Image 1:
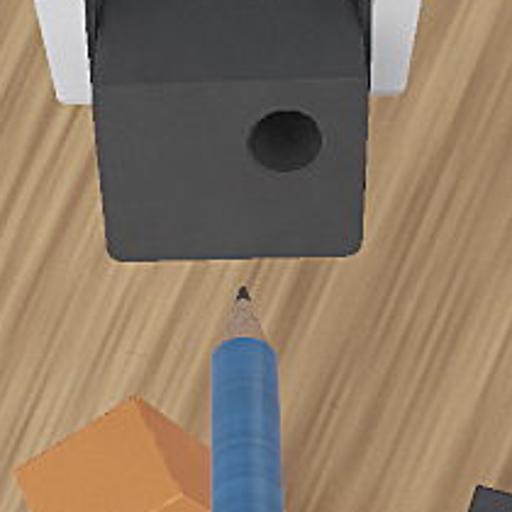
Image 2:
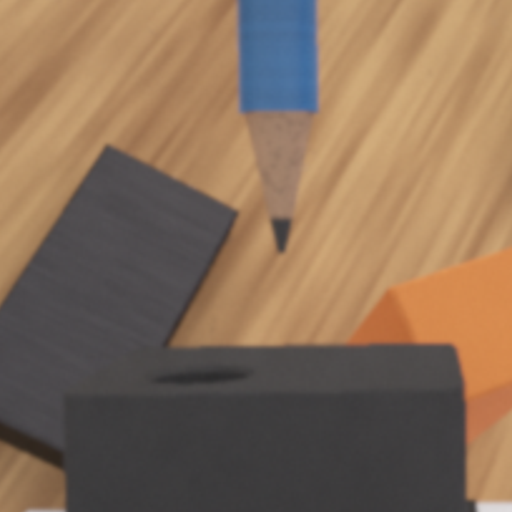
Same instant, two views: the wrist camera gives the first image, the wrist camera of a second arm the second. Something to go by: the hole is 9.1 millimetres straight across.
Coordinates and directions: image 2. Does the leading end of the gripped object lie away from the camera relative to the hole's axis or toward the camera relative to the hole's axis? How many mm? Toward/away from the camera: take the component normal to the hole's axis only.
away, 14 mm

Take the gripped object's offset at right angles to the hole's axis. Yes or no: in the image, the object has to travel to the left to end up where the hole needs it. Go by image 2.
Yes

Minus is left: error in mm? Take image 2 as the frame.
8 mm

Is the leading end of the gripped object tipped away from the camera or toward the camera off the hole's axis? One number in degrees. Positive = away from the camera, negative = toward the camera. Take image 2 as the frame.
0

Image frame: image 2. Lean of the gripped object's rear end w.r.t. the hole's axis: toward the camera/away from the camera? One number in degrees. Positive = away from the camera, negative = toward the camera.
0
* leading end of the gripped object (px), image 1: (242, 288)
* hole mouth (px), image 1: (285, 144)
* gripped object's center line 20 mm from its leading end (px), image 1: (245, 392)
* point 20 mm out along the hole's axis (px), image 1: (291, 239)
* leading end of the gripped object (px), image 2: (281, 252)
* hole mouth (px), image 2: (199, 374)
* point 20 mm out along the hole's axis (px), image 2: (195, 155)
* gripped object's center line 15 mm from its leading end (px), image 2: (279, 108)
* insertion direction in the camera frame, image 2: [0.01, 1.00, 0.03]
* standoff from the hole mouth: 10 mm
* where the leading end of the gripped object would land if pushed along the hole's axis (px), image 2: (283, 348)
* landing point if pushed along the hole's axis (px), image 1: (242, 241)
